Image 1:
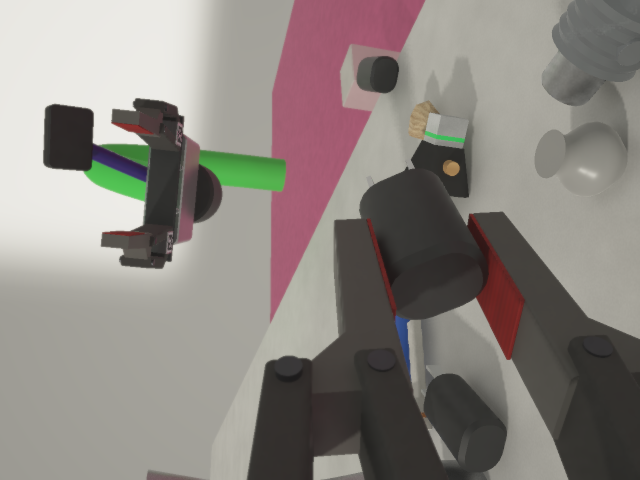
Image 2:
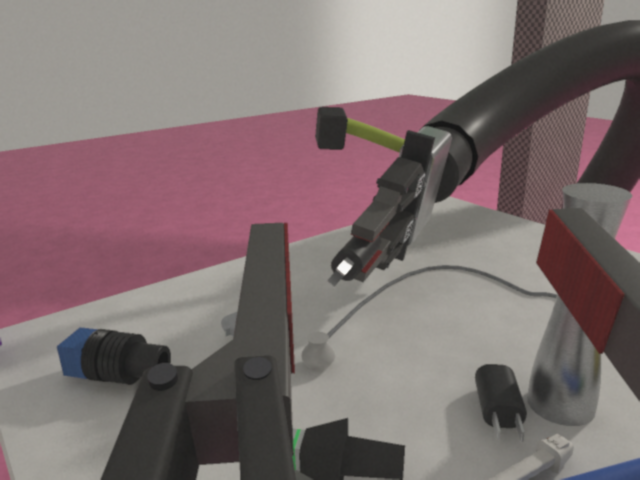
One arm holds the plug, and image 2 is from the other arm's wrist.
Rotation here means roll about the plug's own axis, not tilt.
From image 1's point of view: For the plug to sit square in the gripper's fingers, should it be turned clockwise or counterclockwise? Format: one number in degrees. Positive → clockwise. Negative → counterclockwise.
24
